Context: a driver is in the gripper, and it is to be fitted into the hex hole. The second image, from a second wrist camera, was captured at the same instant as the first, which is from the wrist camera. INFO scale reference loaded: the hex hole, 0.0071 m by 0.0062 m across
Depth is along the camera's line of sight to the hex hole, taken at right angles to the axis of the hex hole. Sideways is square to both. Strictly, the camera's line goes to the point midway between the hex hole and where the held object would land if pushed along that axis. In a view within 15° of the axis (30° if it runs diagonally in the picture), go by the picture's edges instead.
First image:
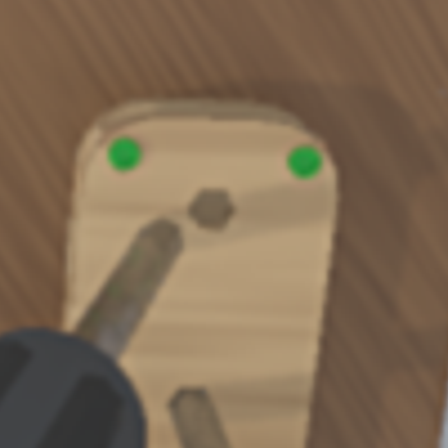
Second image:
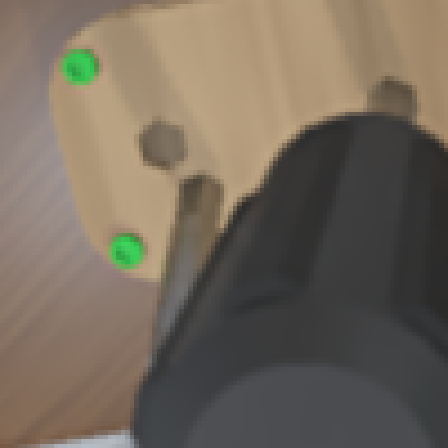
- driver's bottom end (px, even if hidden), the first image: [163, 237]
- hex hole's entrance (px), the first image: [211, 210]
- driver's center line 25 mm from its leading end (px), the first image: [125, 297]
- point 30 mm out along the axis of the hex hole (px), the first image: [256, 291]
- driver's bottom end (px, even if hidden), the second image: [202, 190]
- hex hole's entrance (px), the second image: [162, 145]
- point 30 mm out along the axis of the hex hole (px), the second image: [113, 205]
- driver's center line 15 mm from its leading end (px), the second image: [192, 258]
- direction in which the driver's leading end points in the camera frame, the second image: [-0.04, -0.58, 0.81]
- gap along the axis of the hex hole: 1 mm
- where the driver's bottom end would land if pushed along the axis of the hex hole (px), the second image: [203, 188]
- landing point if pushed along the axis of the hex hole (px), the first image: [161, 234]
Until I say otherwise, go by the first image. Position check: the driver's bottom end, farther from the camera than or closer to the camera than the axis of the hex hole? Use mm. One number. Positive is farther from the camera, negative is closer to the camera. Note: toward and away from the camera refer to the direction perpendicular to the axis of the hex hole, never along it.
0
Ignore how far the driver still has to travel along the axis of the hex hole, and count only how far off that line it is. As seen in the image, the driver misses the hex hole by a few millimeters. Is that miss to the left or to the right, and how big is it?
To the left, 8 mm
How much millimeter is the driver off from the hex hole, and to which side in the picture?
8 mm to the left
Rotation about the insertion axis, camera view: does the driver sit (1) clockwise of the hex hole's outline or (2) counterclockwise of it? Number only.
1
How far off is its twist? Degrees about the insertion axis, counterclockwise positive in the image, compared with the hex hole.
-20
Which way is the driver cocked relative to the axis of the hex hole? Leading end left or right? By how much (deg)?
17° right
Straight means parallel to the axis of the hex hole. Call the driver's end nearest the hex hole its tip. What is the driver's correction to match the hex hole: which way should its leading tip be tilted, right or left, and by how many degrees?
Left, 17 degrees
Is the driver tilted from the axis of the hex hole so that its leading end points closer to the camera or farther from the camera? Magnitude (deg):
11° farther
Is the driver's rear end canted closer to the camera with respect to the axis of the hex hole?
yes
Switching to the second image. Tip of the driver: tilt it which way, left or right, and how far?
3° to the right
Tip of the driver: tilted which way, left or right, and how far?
3° to the left
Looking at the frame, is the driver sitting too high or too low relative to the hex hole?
Too low
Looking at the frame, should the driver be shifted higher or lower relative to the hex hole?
Higher
